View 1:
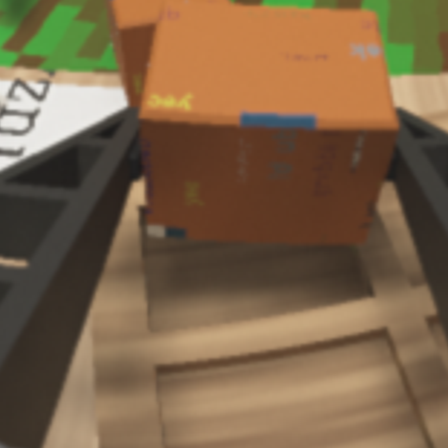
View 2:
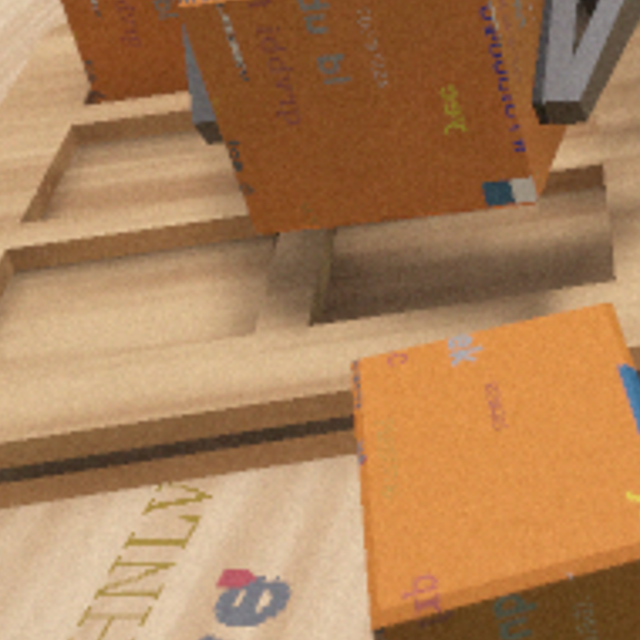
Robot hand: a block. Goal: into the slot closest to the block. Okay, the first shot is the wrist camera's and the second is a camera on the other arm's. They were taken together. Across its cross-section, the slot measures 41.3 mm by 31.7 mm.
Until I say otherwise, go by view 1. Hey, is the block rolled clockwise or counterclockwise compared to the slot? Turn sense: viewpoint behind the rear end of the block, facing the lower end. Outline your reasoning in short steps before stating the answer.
Across its lower end, its midline runs from (161, 178) to (352, 186)
Matched to the slot, that would run from (161, 192) to (348, 172)
So it's rolled about 11° clockwise
Final answer: Clockwise
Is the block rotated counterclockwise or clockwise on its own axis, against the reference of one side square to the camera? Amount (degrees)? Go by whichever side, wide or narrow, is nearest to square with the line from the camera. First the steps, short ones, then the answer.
Across its lower end, its midline runs from (161, 178) to (352, 186)
Square to the camera, that would run from (162, 173) to (352, 191)
So it's rolled about 4° counterclockwise
Final answer: Counterclockwise, 4°
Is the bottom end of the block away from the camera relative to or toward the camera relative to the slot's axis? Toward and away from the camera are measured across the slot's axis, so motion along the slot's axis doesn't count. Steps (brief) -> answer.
View 1: lower end at (257, 184), slot at (249, 252)
View 2: lower end at (424, 173), slot at (465, 239)
Let g be the gap along the axis, d the offset away from view 1's camera, and s the offset to the right in view 1
s ≈ 1.9 mm
In view 1 it looks 12.9 mm out along the axis: 0.59 g + 0.8 d - 0.01 s = 12.9
In view 2 it looks 9.9 mm out along the axis: 0.85 g - 0.51 d + 0.16 s = 9.9
Solving: g = 14.5 mm, d = 5.4 mm
Final answer: Away
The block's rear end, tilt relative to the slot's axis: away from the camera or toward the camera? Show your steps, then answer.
If it were straight, the block would be seen about 42° from end-on
It's seen about 38° from end-on
Its rear end leans 42 - 38 = 4° toward the camera, so its lower end points away from the camera
Final answer: Toward
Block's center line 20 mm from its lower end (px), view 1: (264, 112)
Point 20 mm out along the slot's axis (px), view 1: (246, 186)
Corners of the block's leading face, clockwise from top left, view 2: (330, 145), (568, 117), (533, 204), (267, 234)
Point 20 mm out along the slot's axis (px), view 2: (439, 117)
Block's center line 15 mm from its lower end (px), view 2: (396, 71)
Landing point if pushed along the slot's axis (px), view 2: (445, 261)
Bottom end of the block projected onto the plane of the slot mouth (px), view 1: (258, 231)
